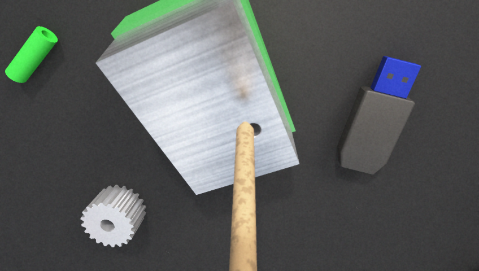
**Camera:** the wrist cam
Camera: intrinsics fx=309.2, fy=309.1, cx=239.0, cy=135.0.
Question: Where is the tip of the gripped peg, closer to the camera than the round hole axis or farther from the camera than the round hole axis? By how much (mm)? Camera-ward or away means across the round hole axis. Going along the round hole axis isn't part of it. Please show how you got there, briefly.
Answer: Leading end at (245, 124), round hole at (252, 130)
Gap along the axis ≈ 6.7 mm
Pushed straight in, it lands at (244, 111)
Its miss has a component of 19.2 px closer to the camera
Scale that way ≈ 2.6 px/mm
Offset = 19.2 / 2.6 = 7.4 mm
=> Closer, 7.4 mm
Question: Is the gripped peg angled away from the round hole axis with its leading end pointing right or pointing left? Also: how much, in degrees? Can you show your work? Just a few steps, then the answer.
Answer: Leading end at (245, 124)
30 mm back along its center line: (243, 208)
If it were straight, that would be at (249, 208)
The difference has a component of 5.3 px left
At about 4.7 px/mm, that's 5.3 / 4.7 = 1.1 mm
Its back end leans asin(1.1 / 30) = 2° that way, so its leading end points right
=> Right, 2 degrees
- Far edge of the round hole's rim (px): (253, 137)
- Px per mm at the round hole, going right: 3.1
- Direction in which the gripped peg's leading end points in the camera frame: [0.02, -0.63, 0.78]
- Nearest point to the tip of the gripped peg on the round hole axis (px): (253, 143)
